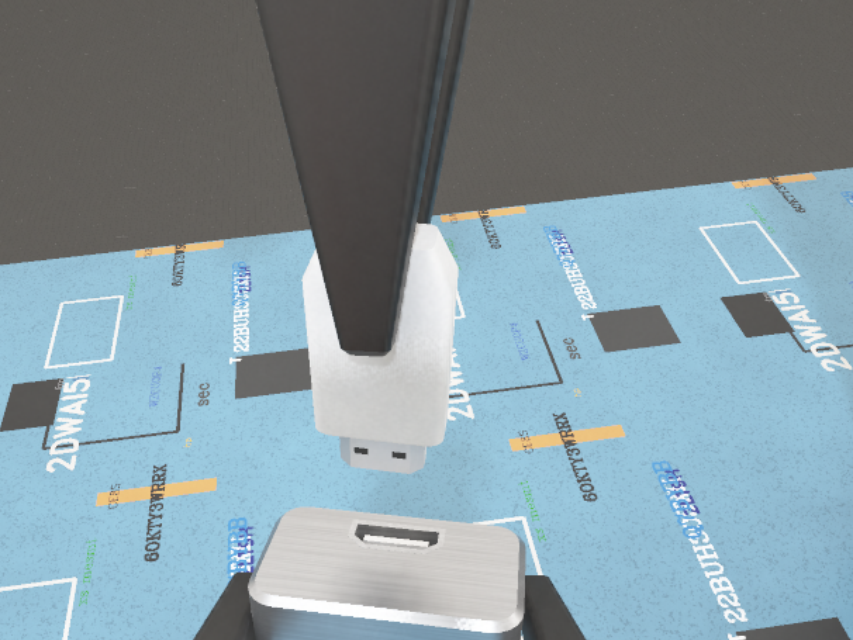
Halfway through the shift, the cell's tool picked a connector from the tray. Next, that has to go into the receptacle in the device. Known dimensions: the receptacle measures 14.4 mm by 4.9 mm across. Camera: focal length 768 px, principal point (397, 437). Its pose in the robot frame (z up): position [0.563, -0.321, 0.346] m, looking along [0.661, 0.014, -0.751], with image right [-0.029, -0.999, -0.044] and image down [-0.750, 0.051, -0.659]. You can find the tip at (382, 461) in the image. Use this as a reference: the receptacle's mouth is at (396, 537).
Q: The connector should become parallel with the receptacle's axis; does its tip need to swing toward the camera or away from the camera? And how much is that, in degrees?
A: Toward, 11°

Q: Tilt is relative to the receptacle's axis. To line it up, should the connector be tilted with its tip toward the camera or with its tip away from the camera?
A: Tilt it 11° with its tip toward the camera.

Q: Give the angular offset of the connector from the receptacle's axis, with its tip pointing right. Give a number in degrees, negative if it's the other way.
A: 0

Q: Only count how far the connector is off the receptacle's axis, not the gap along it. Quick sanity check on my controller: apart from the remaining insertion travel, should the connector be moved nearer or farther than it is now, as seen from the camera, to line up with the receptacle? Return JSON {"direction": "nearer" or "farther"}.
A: {"direction": "nearer"}

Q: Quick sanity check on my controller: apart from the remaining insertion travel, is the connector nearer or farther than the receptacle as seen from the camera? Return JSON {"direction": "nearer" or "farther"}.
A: {"direction": "farther"}

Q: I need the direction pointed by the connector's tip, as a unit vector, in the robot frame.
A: [-0.08, 0.06, -1.00]

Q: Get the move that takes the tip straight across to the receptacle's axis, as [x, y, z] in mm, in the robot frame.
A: [-3.5, -2.2, 0.8]

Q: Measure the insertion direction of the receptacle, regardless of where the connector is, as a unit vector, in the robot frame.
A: [-0.27, 0.05, -0.96]

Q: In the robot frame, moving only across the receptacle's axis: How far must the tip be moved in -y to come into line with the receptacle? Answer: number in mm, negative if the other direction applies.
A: 2.2
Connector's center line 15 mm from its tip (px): (382, 393)
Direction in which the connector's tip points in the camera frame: [-0.01, 0.72, 0.69]
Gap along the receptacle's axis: 13.4 mm
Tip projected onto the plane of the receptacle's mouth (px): (383, 524)
